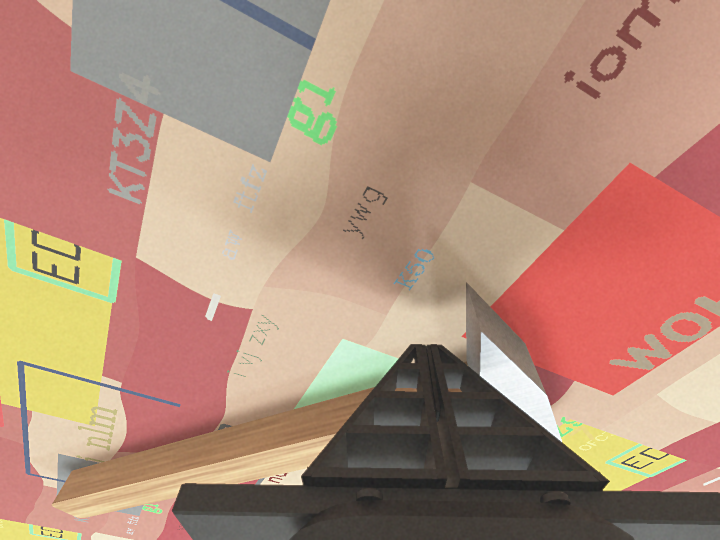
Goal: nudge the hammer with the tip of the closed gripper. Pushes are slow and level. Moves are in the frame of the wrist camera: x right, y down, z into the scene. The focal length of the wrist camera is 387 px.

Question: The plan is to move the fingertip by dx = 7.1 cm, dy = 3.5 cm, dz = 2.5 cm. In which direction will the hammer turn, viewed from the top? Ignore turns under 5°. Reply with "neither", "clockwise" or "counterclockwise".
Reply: clockwise
